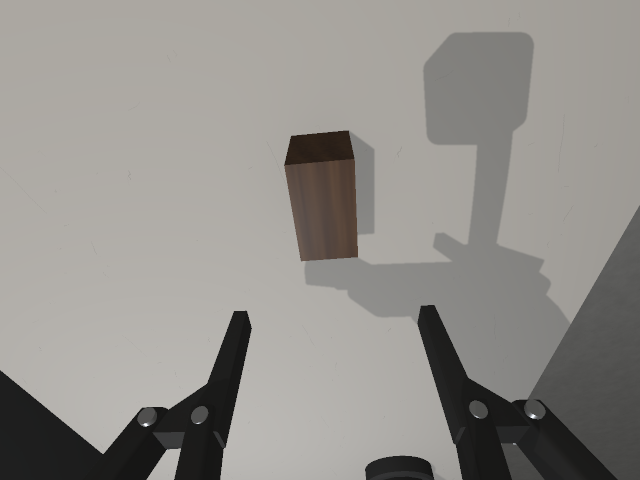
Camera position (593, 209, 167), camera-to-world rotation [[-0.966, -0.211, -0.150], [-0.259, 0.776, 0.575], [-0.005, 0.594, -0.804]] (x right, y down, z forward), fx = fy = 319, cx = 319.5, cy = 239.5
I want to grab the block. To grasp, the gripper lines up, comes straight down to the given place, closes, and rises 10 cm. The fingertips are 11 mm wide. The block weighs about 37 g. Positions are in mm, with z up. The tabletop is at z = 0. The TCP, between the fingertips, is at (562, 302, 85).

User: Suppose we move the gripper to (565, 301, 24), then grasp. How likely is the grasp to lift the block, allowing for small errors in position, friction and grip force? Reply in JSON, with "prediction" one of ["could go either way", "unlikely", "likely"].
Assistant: {"prediction": "likely"}

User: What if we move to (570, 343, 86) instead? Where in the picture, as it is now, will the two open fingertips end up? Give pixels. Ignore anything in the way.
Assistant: (220, 375) and (364, 372)

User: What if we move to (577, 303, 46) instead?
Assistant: (234, 253) and (370, 248)
